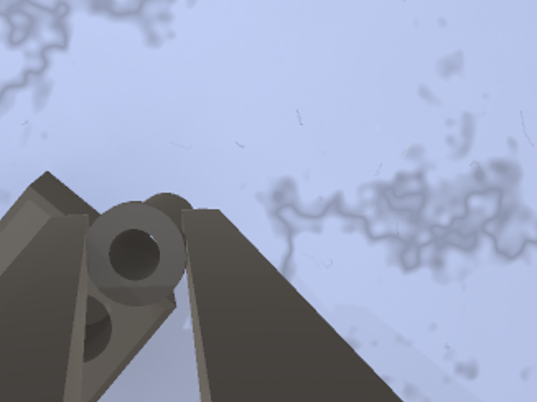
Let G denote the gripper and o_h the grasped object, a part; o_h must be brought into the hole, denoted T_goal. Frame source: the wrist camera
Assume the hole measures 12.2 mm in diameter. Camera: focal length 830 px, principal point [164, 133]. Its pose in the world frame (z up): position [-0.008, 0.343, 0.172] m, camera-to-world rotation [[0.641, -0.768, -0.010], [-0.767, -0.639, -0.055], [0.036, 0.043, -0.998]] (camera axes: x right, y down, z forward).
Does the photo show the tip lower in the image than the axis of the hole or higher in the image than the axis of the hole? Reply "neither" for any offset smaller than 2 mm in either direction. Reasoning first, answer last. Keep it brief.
Tip at [166, 223], hole at [76, 328]
Gap along the axis ≈ 3.6 mm
Pushed straight in, it lands at [165, 220]
Its miss has a component of 107.0 px up in the image
Scale that way ≈ 5.81 px/mm
Offset = 107.0 / 5.81 = 18.4 mm
Answer: higher

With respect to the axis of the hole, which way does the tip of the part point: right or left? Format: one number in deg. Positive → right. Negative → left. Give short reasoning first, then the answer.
Tip at [166, 223]
20 mm back along its center line: [143, 246]
If it were straight, that would be at [171, 245]
The difference has a component of 28.4 px left
At about 7.03 px/mm, that's 28.4 / 7.03 = 4.0 mm
Its rear end leans asin(4.0 / 20) = 12° that way, so its tip points right
Answer: 12

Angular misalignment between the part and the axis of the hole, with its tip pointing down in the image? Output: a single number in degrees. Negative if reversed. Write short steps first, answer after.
Tip at [166, 223]
20 mm back along its center line: [143, 246]
If it were straight, that would be at [171, 245]
The difference has a component of 1.2 px down in the image
At about 6.98 px/mm, that's 1.2 / 6.98 = 0.2 mm
Its rear end leans asin(0.2 / 20) = 1° that way, so its tip points up in the image
Answer: -1

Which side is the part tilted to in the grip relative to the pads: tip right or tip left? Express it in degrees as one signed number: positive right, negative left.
11

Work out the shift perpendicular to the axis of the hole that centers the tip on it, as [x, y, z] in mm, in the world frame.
[-24.0, 0.0, 0.0]

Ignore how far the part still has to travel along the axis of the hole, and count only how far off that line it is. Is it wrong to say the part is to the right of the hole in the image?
No

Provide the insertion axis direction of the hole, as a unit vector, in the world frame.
[0.00, 0.00, -1.00]
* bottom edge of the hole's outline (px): [76, 363]
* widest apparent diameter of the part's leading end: 63 px
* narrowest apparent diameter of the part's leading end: 61 px
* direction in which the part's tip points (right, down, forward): [0.17, -0.05, 0.98]
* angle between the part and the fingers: 22 deg
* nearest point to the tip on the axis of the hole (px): [74, 334]
